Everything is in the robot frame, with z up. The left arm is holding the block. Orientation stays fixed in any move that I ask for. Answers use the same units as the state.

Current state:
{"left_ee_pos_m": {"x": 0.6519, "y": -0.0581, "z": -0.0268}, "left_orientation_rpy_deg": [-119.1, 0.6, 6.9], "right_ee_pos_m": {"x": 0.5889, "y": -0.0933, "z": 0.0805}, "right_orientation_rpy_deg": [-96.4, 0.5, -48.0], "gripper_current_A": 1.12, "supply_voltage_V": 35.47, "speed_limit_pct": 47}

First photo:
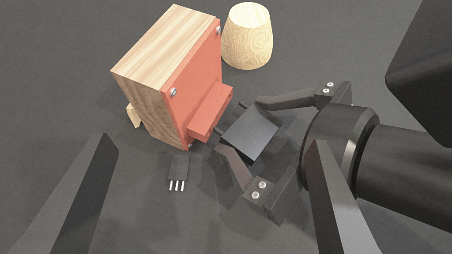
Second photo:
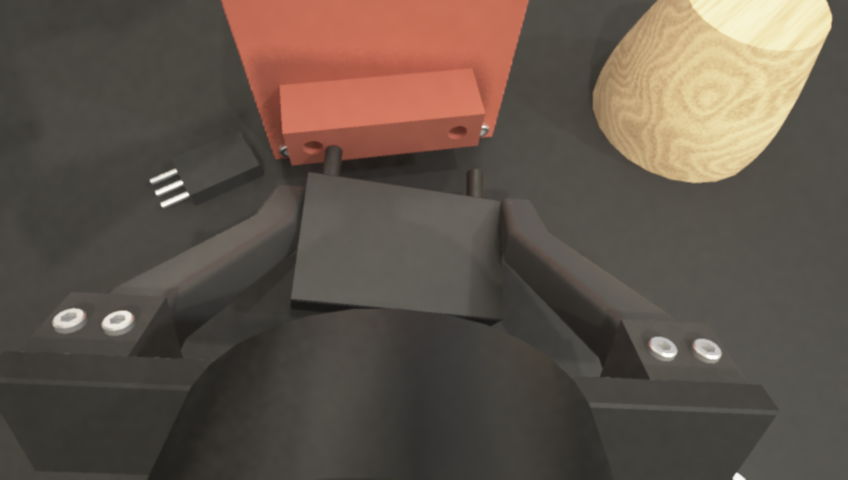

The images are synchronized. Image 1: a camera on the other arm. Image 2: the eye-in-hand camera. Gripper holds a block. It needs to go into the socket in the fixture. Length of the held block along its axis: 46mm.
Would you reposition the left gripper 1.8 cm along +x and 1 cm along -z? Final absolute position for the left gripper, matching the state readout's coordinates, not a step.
{"x": 0.6699, "y": -0.0581, "z": -0.0368}
